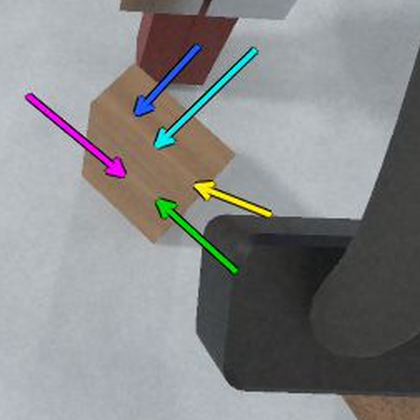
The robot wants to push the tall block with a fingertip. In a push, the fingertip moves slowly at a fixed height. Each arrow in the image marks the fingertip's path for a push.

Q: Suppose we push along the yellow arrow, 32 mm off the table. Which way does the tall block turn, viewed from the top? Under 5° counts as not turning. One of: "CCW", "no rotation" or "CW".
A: no rotation
